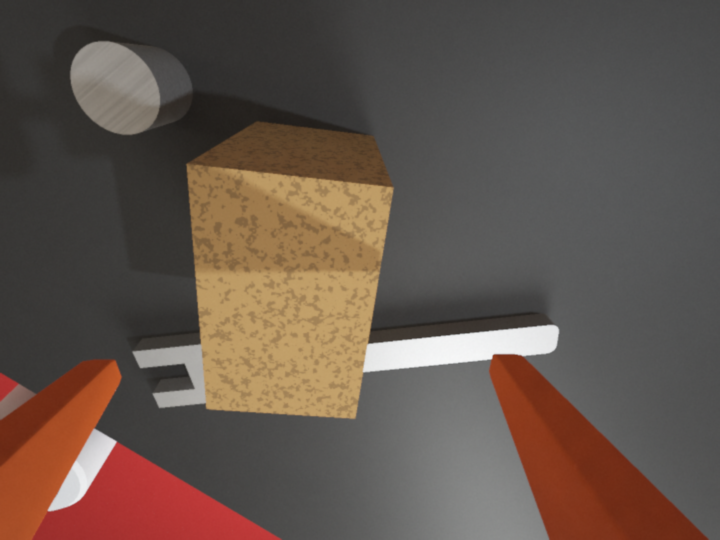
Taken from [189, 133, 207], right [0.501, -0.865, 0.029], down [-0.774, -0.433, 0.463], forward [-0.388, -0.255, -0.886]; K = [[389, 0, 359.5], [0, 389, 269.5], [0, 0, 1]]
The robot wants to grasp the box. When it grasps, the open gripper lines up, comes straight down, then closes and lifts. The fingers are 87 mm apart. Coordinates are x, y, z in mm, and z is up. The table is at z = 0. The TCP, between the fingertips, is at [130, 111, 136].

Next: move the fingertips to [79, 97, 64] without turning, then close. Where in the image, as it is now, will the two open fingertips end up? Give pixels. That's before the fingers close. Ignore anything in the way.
[203, 346] and [393, 344]

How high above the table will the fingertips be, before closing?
64 mm

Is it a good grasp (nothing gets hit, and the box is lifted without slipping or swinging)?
Yes
